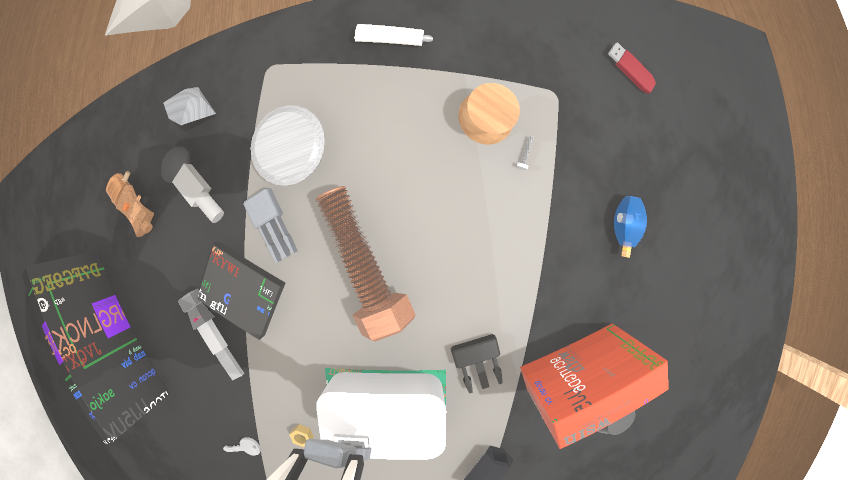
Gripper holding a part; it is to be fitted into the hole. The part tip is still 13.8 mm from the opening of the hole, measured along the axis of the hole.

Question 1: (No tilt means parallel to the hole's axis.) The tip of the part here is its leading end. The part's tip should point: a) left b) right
a
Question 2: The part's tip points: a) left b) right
b
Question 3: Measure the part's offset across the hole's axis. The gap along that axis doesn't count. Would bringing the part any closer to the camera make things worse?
Yes
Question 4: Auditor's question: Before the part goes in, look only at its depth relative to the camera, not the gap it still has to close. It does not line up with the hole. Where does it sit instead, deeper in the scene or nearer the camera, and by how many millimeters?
Nearer the camera, 8.0 mm
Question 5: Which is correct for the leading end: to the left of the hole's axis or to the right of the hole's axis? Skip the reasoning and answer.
Right
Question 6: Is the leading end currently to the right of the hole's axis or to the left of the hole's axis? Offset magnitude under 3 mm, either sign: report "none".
Right
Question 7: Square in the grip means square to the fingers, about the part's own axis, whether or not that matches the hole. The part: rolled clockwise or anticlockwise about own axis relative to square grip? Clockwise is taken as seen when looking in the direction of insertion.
Clockwise
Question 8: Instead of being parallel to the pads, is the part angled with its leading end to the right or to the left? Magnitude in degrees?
12° right
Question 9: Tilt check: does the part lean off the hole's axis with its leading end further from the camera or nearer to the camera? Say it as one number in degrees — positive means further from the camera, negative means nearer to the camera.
27
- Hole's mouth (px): x=351, y=445
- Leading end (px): x=358, y=451
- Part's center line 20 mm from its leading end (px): x=344, y=452
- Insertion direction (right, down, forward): [-0.01, 0.02, 1.00]
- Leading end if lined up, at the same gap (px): x=347, y=457
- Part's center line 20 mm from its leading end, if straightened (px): x=353, y=470
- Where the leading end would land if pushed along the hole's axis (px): x=362, y=439
